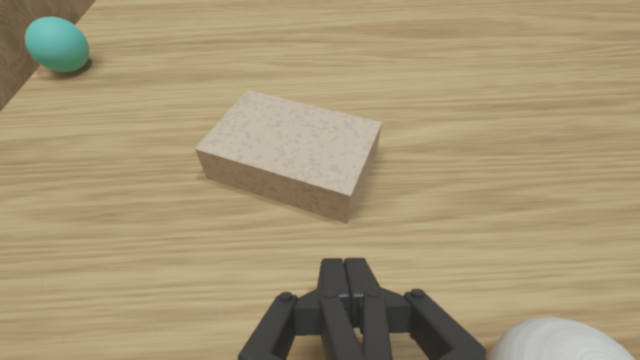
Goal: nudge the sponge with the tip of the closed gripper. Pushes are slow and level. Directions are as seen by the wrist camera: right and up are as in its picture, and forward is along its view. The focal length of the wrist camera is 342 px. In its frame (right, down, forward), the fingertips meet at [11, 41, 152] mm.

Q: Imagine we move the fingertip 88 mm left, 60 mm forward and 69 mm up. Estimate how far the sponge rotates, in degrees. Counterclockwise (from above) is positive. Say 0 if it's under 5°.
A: -15

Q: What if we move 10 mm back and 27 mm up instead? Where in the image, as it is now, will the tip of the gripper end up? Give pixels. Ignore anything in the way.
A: [345, 213]
